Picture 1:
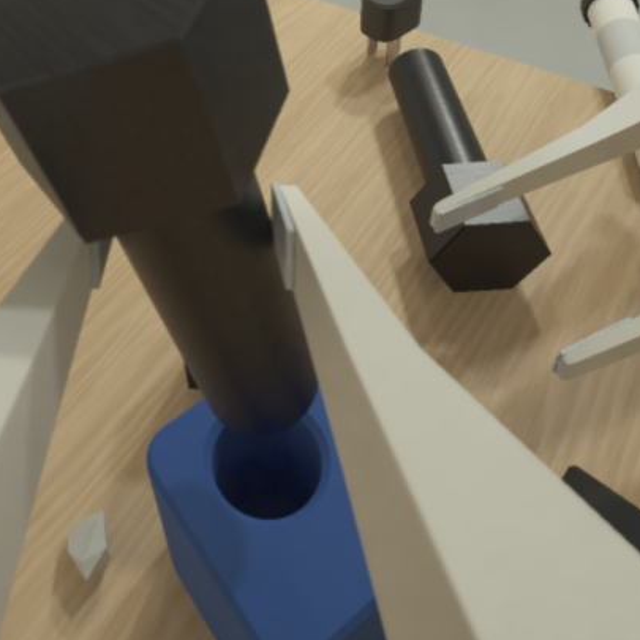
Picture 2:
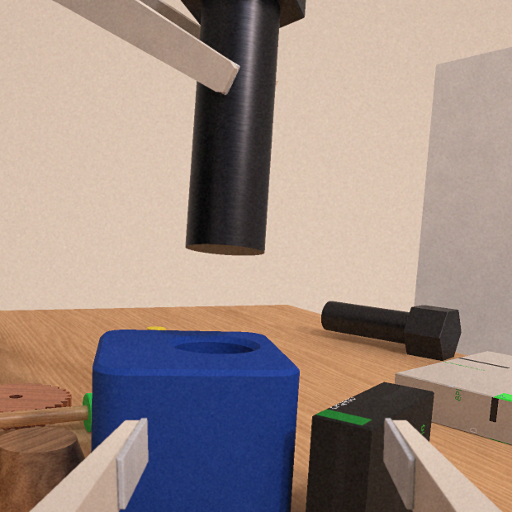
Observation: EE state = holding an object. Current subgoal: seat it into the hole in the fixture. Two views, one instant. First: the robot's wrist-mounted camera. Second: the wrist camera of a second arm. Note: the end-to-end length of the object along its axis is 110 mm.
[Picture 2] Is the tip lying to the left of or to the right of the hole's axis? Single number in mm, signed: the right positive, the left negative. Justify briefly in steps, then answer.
Tip at (225, 250), hole at (214, 344)
Gap along the axis ≈ 31.4 mm
Pushed straight in, it lands at (220, 344)
Its miss has a component of 6.4 px to the right
Scale that way ≈ 3.01 px/mm
Offset = 6.4 / 3.01 = 2.1 mm
So: 2.1
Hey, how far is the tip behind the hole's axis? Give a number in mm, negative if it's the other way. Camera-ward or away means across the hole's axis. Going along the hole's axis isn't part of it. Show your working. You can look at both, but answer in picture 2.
Picture 2: tip at (225, 250), hole at (214, 344)
Picture 1: tip at (260, 376), hole at (266, 456)
Let g be the gap along the axis, d the offset away from picture 2's camera, and s the offset to the right in picture 2
s ≈ 2.1 mm
In picture 2 it looks 30.5 mm out along the axis: 0.98 g + 0.2 d = 30.5
In picture 1 it looks 0.0 mm across the axis (right is positive): -0.9 d - 0.45 s = 0.0
Solving: g = 31.3 mm, d = -1.0 mm
So: -1.0
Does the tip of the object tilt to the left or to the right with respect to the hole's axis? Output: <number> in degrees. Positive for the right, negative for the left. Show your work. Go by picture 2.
Tip at (225, 250)
50 mm back along its center line: (235, 98)
If it were straight, that would be at (232, 90)
The difference has a component of 3.3 px to the right
At about 3.13 px/mm, that's 3.3 / 3.13 = 1.1 mm
Its top leans asin(1.1 / 50) = 1° that way, so its tip points to the left
So: -1
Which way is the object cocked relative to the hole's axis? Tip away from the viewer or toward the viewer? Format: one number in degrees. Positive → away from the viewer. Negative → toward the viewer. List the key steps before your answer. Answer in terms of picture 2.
If it were straight, the object would be seen about 87° from end-on
It's seen about 97° from end-on
Its top leans 97 - 87 = 10° away from the viewer, so its tip points toward the viewer
So: -10
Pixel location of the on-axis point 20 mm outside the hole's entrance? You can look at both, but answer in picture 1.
(263, 414)
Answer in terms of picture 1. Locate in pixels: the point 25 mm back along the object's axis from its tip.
(235, 317)
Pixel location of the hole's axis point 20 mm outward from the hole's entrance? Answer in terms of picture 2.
(217, 284)
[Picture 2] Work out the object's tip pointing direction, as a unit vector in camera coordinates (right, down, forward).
[-0.06, 1.00, -0.03]
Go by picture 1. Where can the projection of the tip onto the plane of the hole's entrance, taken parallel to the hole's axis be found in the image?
(265, 447)
